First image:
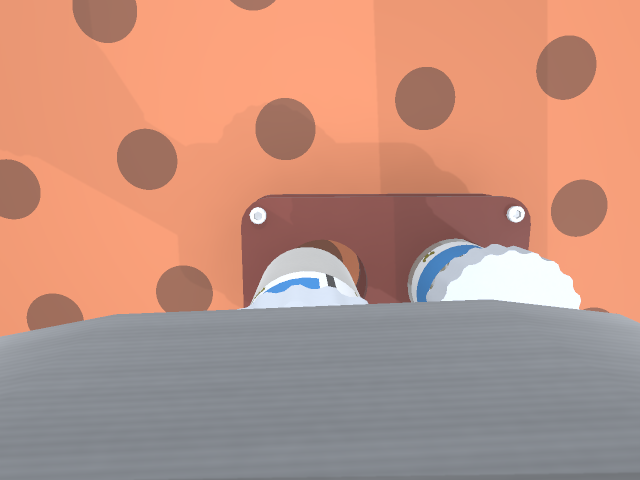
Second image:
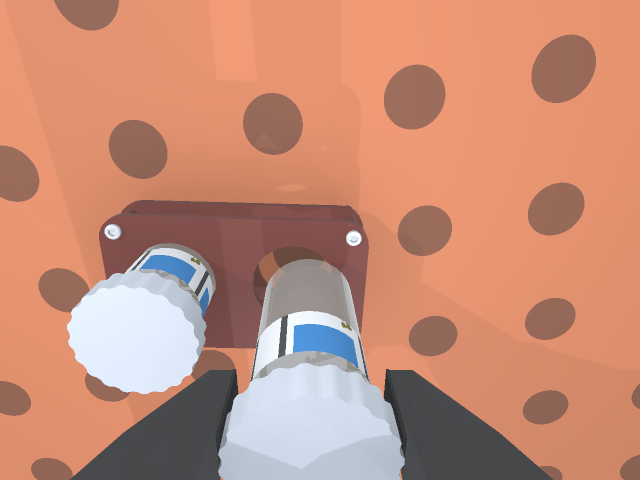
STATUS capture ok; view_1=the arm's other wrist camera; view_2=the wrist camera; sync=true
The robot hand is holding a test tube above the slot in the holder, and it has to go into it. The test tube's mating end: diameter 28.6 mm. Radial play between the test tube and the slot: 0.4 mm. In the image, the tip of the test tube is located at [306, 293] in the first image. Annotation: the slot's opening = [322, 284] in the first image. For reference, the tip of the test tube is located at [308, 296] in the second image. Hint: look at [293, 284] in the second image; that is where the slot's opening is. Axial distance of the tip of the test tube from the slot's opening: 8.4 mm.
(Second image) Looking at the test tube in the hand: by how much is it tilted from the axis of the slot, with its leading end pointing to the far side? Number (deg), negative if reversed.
-0.6
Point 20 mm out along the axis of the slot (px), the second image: [291, 315]
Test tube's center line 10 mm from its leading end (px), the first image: [306, 303]
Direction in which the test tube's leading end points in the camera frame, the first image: [-0.01, -0.17, 0.99]
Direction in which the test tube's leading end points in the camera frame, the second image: [-0.01, -0.40, 0.92]
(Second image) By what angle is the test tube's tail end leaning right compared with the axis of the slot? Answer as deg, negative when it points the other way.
+0.9
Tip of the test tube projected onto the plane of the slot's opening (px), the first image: [306, 285]
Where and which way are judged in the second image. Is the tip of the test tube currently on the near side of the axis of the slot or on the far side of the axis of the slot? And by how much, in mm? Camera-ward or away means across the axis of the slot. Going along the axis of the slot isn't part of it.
0.4 mm to the near side
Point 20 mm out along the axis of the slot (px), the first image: [326, 304]
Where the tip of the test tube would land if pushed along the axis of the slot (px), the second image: [308, 284]
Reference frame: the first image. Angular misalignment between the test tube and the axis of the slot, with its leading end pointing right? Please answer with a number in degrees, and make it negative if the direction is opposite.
+0.8
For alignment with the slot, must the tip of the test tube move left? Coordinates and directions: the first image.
No
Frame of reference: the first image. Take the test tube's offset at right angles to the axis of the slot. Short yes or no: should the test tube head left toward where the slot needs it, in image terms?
No
